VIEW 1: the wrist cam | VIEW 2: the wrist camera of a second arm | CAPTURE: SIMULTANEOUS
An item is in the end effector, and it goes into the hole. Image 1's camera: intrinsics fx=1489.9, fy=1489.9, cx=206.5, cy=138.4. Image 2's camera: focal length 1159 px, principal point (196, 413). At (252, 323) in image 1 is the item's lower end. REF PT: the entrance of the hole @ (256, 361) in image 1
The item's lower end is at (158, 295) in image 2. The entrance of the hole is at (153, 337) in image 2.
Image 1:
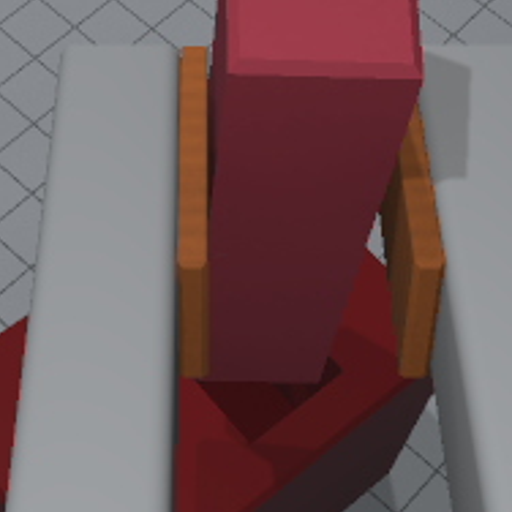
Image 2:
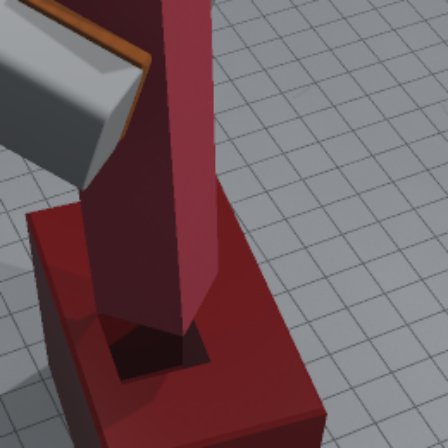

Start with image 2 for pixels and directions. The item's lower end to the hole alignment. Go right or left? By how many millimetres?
1.0 mm left
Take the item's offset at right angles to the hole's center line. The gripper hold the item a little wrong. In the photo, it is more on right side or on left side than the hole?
Right side
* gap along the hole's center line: 9.6 mm
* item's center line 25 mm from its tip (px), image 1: (271, 232)
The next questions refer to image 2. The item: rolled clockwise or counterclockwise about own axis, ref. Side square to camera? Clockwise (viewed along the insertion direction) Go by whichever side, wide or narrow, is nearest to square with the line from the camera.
clockwise
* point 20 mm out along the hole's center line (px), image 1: (277, 286)
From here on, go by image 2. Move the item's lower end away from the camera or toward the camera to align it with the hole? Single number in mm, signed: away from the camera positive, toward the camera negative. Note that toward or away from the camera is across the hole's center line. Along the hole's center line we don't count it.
-1.3
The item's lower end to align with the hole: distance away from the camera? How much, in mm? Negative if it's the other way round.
-1.3
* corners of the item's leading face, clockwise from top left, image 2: (137, 257), (211, 277), (180, 334), (104, 313)
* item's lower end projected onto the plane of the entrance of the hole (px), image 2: (159, 331)
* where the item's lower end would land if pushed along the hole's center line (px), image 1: (243, 357)
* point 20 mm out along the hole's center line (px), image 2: (151, 258)
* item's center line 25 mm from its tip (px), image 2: (148, 176)
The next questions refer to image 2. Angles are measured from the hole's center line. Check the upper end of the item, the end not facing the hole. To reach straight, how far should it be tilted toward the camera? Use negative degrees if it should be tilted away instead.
3.6°
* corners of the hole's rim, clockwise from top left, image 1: (168, 350), (262, 283), (343, 371), (250, 444)
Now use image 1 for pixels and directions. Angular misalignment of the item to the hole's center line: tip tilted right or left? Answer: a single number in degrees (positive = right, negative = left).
1.1
